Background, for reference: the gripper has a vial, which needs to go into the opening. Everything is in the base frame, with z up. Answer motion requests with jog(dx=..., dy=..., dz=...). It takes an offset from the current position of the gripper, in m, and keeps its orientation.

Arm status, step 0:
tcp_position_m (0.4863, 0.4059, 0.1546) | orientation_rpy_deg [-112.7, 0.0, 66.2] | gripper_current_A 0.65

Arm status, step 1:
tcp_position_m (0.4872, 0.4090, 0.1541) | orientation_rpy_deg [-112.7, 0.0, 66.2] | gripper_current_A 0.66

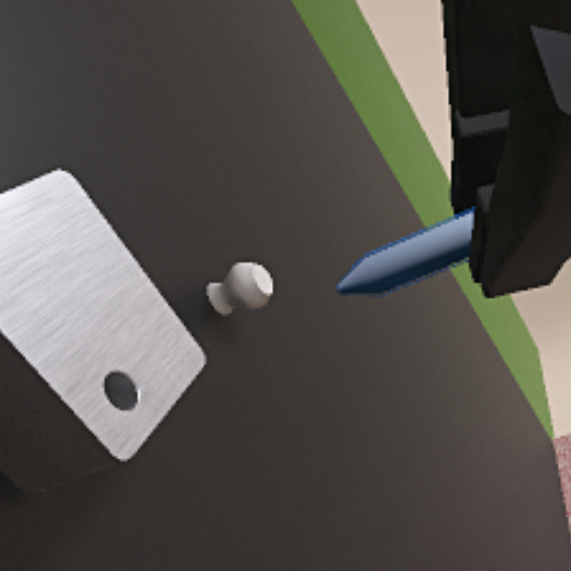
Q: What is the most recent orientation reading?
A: [-112.7, 0.0, 66.2]
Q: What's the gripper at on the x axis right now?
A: 0.4872 m
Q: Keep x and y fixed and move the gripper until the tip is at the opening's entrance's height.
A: jog(dx=0.0000, dy=0.0000, dz=-0.0746)
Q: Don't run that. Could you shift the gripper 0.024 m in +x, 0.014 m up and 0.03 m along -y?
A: jog(dx=0.0240, dy=-0.0300, dz=0.0140)
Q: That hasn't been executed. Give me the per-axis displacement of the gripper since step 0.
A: (0.0009, 0.0031, -0.0005)
